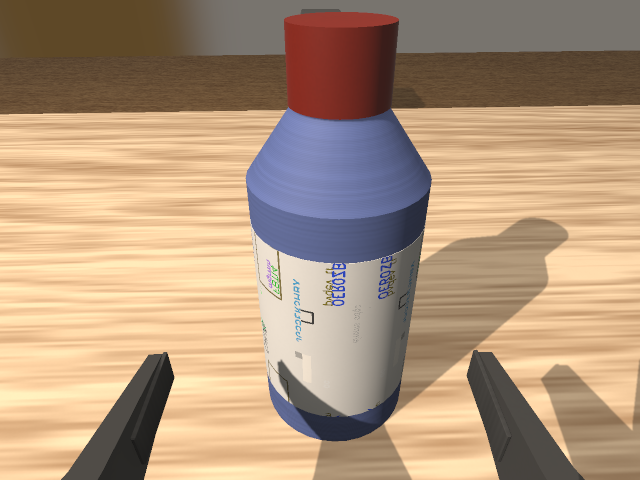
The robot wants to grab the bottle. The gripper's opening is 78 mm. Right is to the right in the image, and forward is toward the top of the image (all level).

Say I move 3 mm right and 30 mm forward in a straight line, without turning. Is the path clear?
Yes
